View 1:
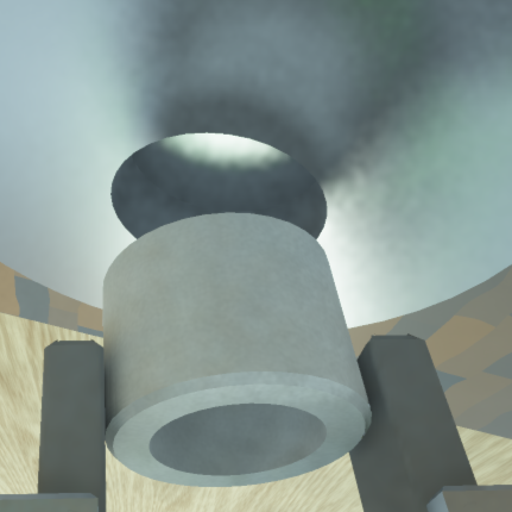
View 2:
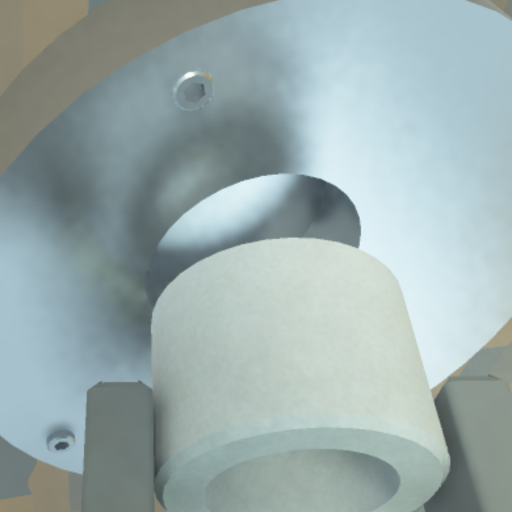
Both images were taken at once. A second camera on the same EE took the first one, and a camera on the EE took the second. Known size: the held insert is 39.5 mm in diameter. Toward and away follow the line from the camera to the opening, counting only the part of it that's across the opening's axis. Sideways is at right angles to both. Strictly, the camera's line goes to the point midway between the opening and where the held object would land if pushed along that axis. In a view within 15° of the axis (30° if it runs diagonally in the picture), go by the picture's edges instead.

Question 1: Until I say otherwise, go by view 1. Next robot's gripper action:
Swing the held insert's back end 13° left and 5° away from the camera, pivoting on its leading end. Shift the held insert 0.0020 m left and 0.0026 m towards the camera. Then guide it straight in.
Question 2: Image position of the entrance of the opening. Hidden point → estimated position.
(215, 210)
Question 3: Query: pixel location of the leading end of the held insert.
(214, 288)
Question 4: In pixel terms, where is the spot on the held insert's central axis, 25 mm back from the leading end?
(233, 421)
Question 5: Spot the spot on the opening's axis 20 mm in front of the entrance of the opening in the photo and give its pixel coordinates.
(200, 302)
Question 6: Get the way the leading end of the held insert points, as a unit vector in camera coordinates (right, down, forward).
[-0.02, -0.79, 0.62]
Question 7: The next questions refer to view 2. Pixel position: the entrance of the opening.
(254, 266)
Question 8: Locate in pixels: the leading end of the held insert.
(275, 322)
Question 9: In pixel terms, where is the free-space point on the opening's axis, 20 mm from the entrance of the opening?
(297, 352)
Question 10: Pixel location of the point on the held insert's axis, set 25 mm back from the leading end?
(296, 468)
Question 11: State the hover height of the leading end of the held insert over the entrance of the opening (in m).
0.0152 m
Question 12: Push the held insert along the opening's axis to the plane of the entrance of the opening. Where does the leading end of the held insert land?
(244, 258)
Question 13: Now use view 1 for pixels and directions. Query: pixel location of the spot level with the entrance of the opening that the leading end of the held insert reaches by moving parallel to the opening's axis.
(224, 220)
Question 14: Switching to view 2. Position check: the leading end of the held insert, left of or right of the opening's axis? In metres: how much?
left, 0.0010 m
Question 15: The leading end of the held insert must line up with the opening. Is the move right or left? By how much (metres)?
right, 0.0010 m
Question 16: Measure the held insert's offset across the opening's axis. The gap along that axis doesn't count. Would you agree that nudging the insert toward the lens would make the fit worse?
Yes
